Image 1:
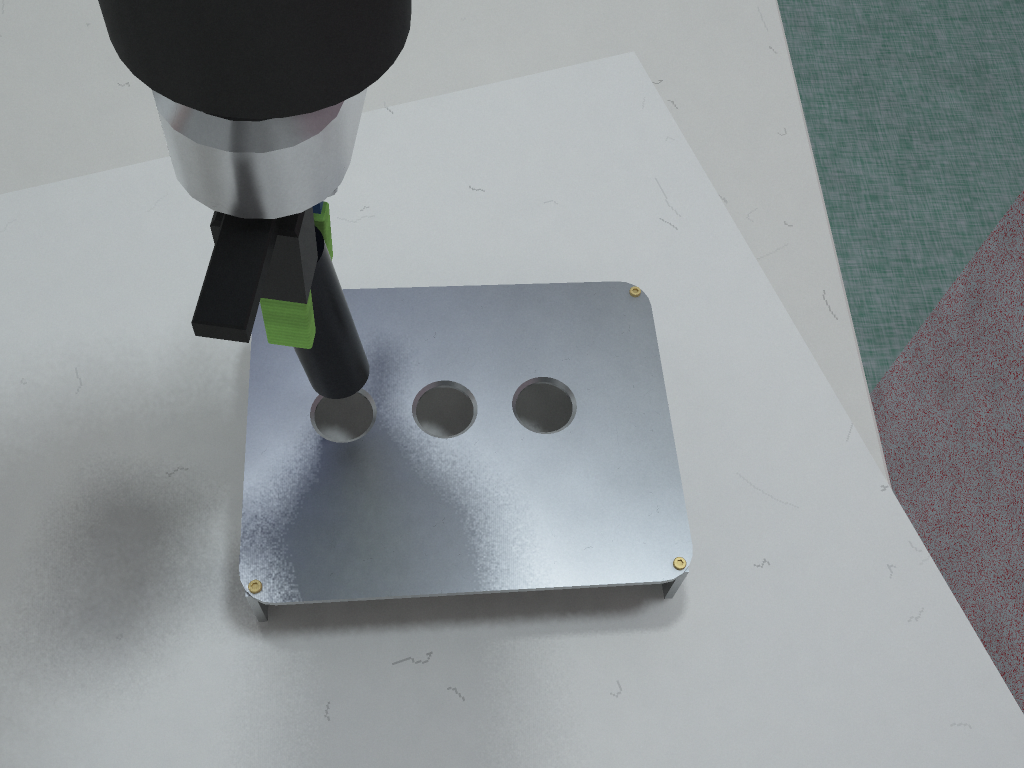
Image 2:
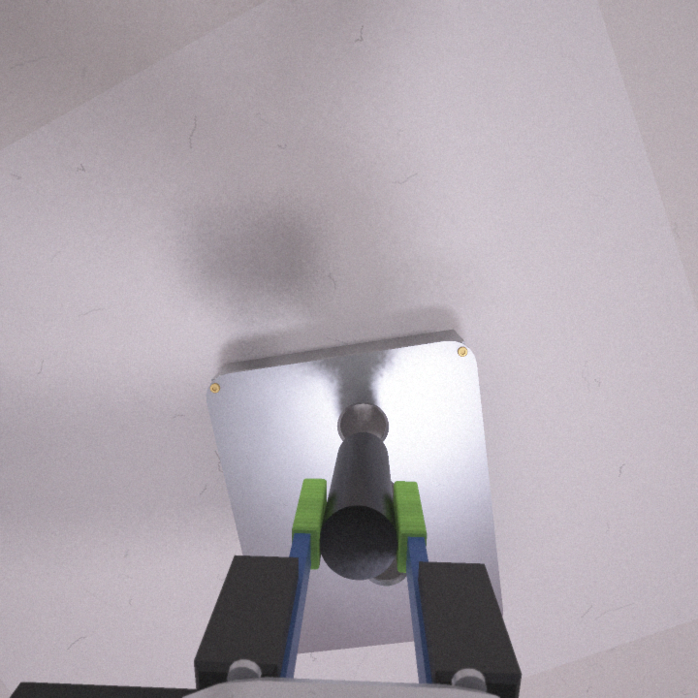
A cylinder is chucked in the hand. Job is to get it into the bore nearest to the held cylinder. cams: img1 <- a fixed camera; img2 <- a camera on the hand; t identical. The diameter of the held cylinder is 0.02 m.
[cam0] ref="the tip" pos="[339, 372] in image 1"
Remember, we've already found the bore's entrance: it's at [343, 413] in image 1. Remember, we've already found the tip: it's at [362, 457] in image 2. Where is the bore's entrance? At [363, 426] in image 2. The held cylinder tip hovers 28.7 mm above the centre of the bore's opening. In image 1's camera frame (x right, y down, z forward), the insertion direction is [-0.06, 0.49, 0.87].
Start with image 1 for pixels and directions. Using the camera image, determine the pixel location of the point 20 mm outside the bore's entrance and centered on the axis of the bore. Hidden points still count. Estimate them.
[338, 385]
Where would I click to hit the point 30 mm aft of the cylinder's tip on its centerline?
[318, 322]
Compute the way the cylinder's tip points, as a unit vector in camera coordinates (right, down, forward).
[0.06, 0.49, 0.87]
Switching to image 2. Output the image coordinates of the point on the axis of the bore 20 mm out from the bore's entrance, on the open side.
[362, 445]
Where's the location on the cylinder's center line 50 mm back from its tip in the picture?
[359, 513]
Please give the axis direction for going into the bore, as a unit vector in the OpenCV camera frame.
[0.03, -0.23, 0.97]
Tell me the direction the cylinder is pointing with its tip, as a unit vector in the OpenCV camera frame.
[0.05, -0.11, 0.99]
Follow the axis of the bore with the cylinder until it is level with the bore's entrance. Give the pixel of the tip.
[363, 428]
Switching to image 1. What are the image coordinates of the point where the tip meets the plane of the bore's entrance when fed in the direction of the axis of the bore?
[346, 413]
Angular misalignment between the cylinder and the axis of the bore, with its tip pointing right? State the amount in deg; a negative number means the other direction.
7
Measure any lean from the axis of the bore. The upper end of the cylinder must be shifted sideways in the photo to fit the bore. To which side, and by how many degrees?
Right, 7°
